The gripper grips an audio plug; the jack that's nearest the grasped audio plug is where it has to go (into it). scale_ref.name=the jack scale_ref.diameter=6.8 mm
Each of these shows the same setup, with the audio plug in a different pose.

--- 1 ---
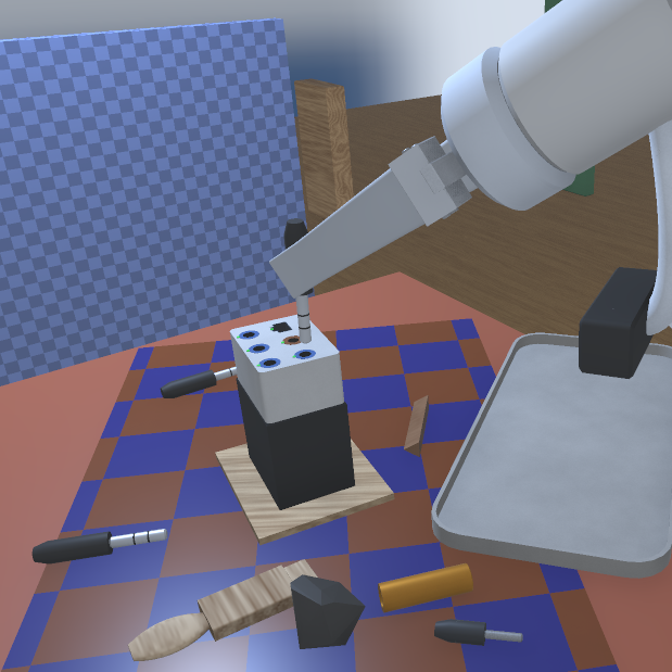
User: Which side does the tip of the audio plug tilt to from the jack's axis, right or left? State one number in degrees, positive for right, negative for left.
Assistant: -2
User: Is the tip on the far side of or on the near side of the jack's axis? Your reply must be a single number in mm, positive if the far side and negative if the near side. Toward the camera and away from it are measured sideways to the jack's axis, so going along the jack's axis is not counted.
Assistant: -4
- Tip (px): (305, 341)
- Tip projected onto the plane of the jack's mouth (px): (307, 357)
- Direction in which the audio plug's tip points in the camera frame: [-0.01, 0.89, 0.46]
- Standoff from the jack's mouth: 10 mm

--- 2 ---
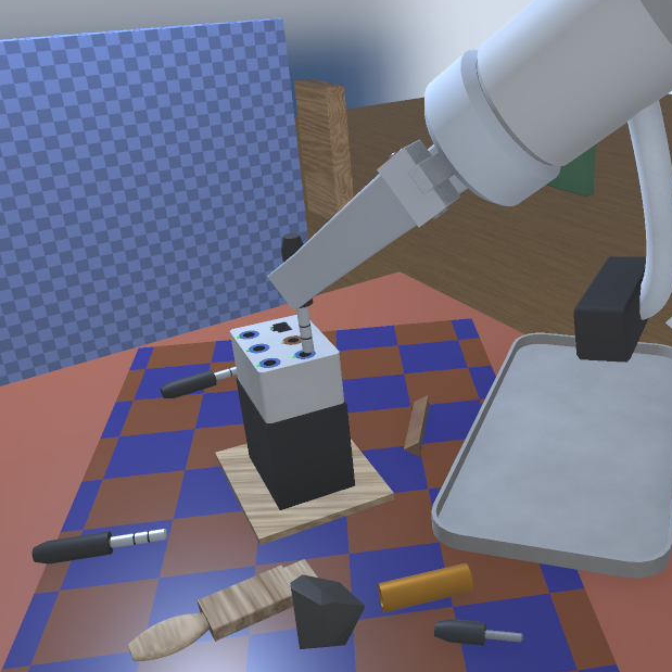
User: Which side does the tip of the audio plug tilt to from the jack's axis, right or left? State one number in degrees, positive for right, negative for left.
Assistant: 1
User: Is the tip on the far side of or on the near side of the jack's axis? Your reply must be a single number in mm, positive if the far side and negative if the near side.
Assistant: 3
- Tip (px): (308, 351)
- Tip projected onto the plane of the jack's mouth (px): (308, 351)
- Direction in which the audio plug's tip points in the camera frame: [0.03, 0.87, 0.49]
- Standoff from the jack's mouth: 0 mm

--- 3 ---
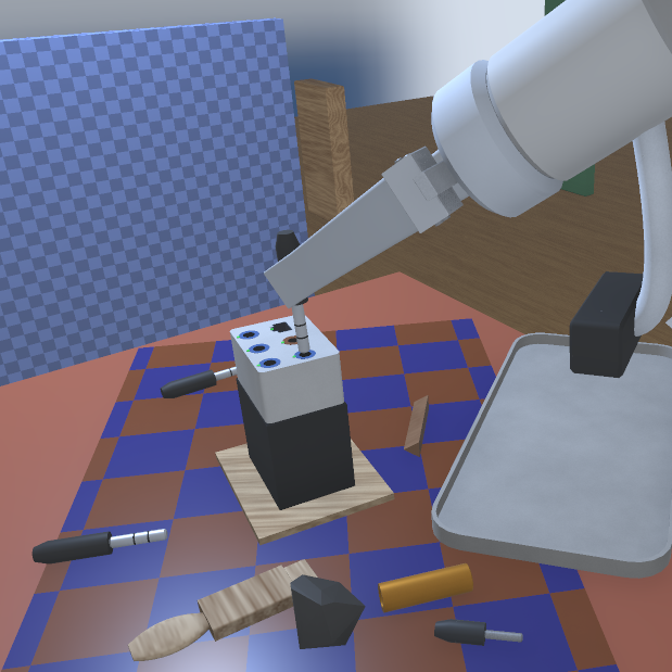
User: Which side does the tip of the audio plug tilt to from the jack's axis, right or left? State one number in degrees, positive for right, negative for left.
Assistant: 2
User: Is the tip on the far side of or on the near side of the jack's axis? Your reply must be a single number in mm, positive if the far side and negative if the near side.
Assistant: 0
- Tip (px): (304, 351)
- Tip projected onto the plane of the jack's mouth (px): (305, 354)
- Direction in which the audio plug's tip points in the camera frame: [0.06, 0.90, 0.43]
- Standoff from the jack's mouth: 2 mm

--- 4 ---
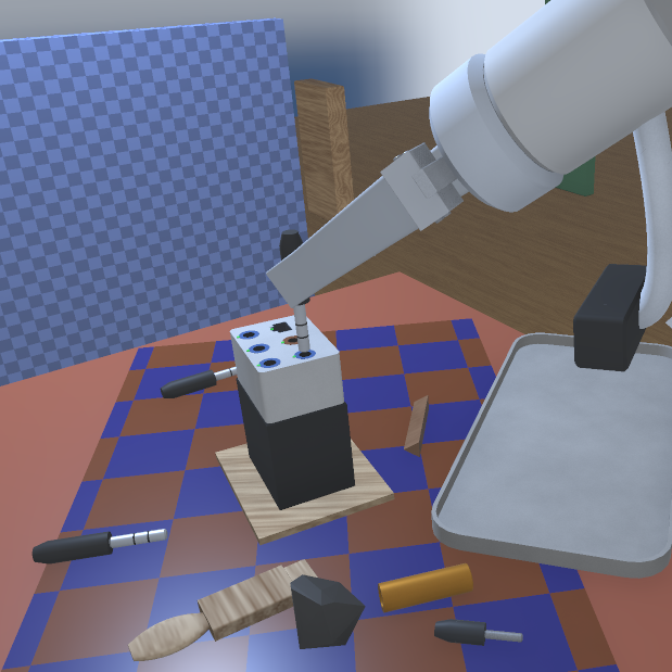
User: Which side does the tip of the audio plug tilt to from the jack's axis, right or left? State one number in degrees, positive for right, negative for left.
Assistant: 0
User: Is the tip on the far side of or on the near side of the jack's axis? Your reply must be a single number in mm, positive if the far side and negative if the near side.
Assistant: 0
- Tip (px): (304, 350)
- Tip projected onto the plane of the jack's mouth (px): (305, 354)
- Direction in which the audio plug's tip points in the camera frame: [0.02, 0.89, 0.45]
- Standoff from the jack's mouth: 2 mm

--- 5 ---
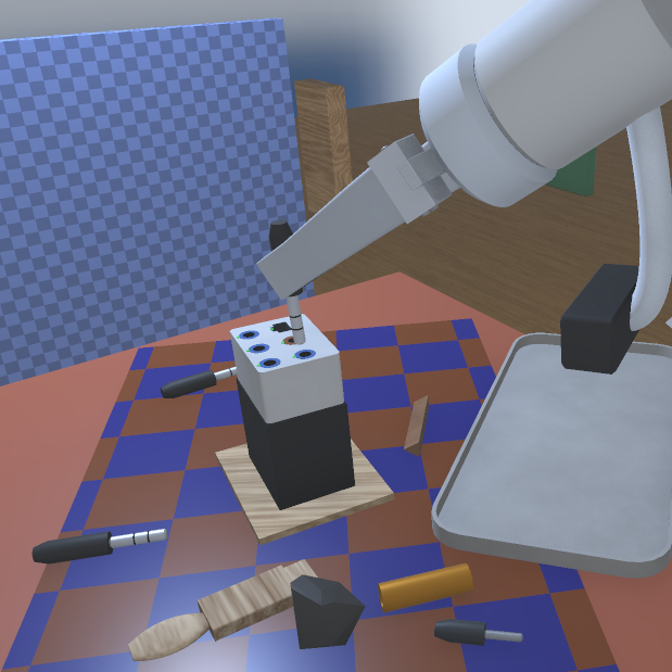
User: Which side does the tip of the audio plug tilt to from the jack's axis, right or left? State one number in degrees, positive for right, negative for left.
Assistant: 3
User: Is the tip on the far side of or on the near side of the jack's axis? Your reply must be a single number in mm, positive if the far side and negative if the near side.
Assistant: -3
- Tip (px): (300, 343)
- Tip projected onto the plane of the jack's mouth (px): (302, 357)
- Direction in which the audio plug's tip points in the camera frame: [0.07, 0.89, 0.45]
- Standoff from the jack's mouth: 9 mm

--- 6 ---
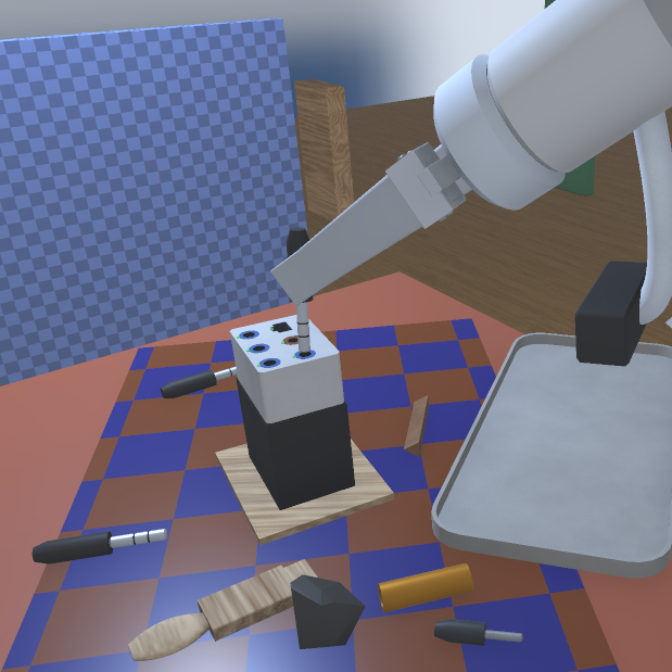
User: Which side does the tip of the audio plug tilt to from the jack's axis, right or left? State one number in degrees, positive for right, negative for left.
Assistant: -3
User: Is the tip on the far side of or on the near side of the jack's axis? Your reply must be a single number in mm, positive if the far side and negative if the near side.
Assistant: 1
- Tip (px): (304, 351)
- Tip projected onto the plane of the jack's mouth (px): (304, 353)
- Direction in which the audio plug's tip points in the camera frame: [-0.02, 0.94, 0.35]
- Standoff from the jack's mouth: 1 mm

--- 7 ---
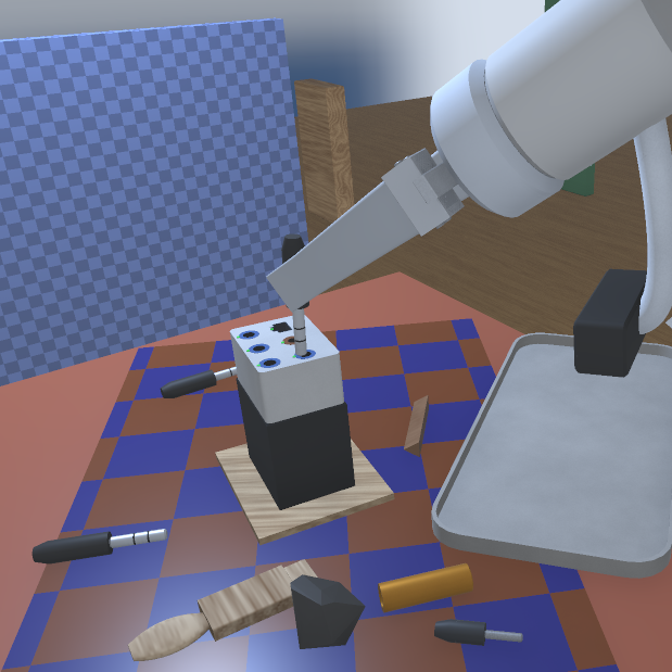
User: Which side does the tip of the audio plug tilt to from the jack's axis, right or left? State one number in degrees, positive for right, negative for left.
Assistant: -3
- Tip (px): (301, 354)
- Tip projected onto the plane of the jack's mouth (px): (301, 354)
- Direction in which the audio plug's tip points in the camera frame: [-0.03, 0.89, 0.46]
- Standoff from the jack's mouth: 0 mm

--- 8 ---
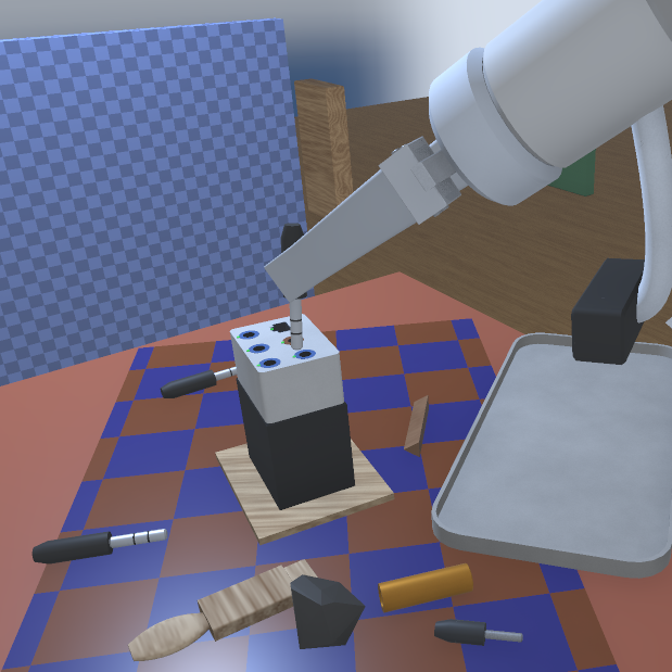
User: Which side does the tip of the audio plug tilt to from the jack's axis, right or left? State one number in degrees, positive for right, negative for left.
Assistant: -5
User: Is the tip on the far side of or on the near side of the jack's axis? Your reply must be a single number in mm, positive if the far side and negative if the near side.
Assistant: -2
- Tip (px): (297, 348)
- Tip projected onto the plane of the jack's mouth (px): (298, 357)
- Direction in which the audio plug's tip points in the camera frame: [-0.04, 0.94, 0.34]
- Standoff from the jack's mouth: 5 mm
